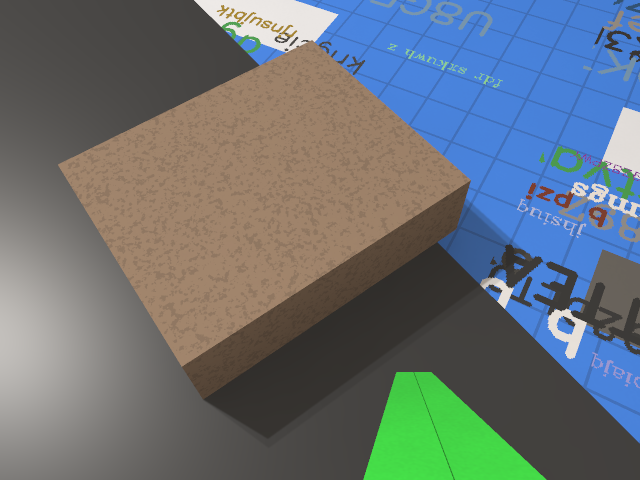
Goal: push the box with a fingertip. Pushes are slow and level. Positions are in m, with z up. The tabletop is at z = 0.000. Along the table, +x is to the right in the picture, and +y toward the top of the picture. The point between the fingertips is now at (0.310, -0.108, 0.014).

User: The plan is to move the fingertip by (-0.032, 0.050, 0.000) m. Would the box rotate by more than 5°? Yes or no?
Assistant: No
